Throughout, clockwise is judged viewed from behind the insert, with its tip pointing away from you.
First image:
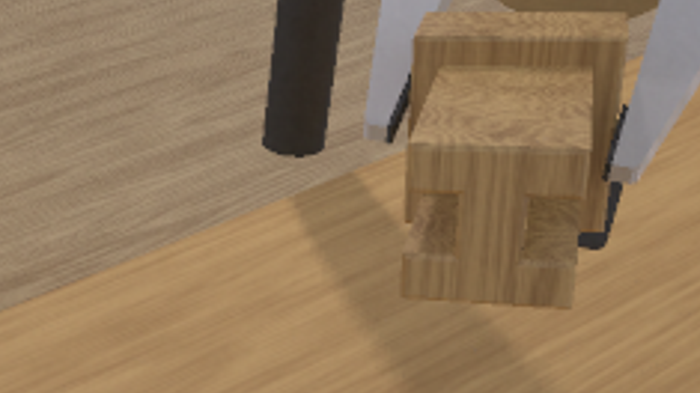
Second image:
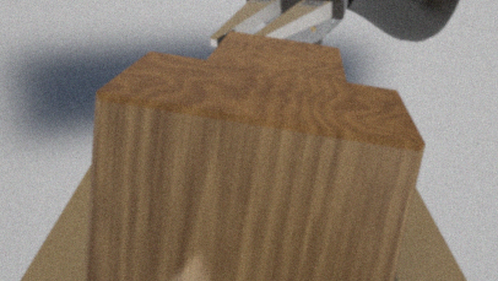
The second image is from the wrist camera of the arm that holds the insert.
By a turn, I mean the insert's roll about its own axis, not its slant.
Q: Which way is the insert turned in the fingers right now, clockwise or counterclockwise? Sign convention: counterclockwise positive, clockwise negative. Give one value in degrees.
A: -7

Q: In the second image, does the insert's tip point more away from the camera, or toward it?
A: Away

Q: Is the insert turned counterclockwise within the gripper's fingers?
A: No

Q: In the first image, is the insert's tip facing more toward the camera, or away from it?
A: Toward
